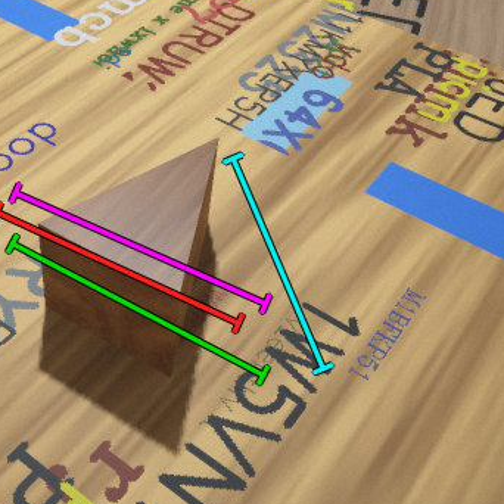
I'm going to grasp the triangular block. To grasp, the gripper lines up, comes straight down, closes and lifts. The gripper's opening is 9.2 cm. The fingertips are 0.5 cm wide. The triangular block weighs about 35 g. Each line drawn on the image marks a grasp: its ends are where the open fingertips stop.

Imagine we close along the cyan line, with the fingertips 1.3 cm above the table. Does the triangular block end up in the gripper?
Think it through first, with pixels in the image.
Open fingertips: (233, 158) and (323, 368)
Way in: clear.
Between the pads: nothing. They close 1.0 cm to the side of it.
Answer: No.
